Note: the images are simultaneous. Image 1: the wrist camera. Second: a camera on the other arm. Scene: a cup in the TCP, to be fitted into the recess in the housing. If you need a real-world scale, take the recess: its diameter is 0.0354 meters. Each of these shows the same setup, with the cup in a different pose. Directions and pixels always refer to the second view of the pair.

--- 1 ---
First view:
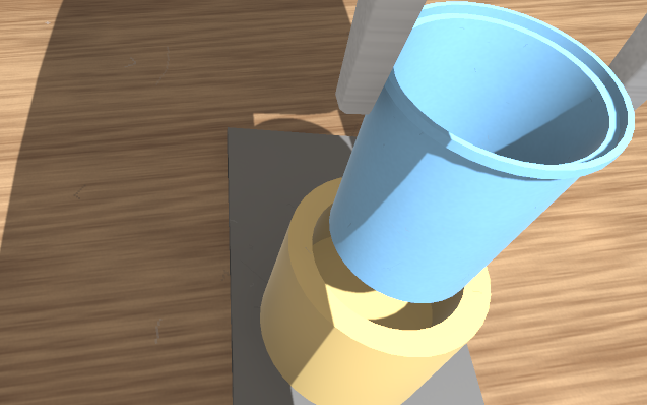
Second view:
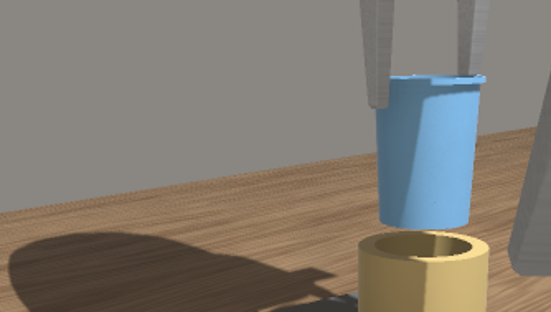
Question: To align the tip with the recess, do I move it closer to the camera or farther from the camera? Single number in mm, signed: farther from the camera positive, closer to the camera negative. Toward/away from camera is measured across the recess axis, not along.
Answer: 0
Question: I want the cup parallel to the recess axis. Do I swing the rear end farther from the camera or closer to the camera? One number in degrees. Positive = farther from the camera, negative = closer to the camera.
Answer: 0
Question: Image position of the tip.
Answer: [423, 220]
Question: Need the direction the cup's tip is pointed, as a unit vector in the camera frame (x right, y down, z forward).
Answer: [0.02, 0.97, 0.25]

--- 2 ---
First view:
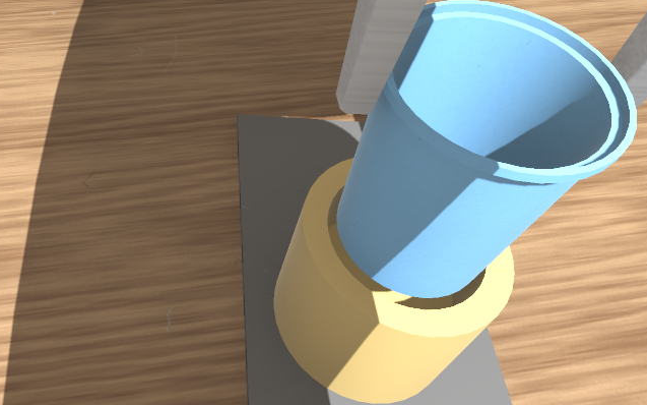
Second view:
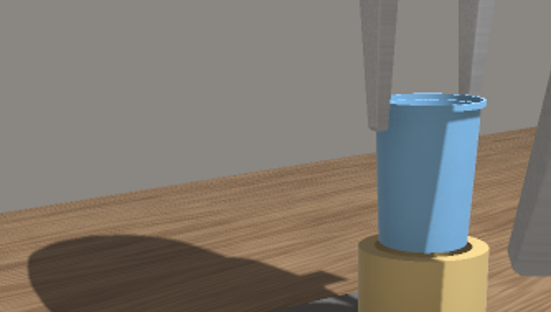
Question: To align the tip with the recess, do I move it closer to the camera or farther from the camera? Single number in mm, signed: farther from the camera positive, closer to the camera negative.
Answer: 0
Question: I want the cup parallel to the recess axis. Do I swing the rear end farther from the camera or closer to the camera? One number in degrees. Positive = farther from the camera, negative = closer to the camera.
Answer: 3
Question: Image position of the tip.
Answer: [422, 240]
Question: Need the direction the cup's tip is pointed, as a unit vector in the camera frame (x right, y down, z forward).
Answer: [0.02, 0.95, 0.30]
